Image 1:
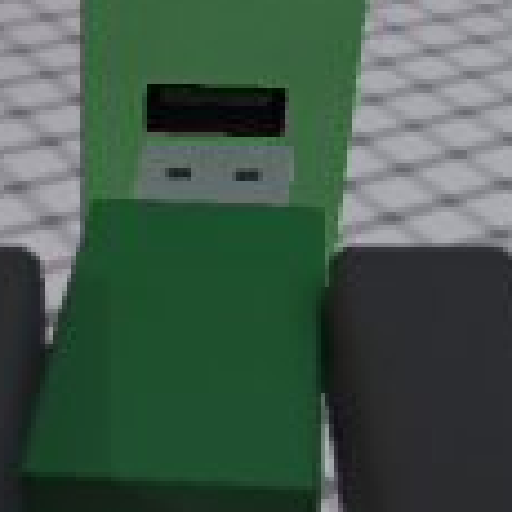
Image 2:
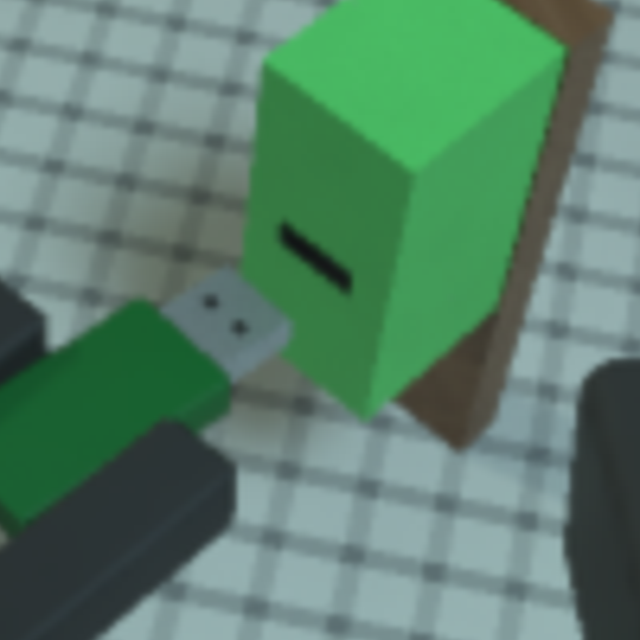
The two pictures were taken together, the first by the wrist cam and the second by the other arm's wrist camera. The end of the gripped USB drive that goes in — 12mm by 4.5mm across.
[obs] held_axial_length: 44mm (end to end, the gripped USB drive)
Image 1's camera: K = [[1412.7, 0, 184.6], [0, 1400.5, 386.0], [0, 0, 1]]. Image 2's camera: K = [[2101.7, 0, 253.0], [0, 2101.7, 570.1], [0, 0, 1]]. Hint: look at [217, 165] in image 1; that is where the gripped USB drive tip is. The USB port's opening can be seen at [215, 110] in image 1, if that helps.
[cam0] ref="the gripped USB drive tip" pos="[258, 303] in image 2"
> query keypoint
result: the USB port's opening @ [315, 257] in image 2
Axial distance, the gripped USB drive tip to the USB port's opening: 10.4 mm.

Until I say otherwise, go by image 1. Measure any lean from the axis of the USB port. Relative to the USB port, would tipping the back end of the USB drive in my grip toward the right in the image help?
Yes
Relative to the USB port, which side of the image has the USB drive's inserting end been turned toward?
Right
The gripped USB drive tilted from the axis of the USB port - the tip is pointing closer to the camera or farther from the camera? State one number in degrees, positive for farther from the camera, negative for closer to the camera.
1
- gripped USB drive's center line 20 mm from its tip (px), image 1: [198, 298]
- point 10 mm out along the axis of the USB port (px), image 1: [217, 164]
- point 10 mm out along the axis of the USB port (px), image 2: [261, 301]
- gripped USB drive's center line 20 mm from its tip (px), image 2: [136, 386]
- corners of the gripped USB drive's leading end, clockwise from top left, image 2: [227, 262], [292, 320], [290, 343], [226, 286]
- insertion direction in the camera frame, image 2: [0.68, -0.61, 0.41]
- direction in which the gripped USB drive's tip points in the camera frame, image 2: [0.74, -0.55, 0.38]
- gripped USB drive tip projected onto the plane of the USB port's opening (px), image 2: [315, 257]
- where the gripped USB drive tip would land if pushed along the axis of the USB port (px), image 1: [215, 109]
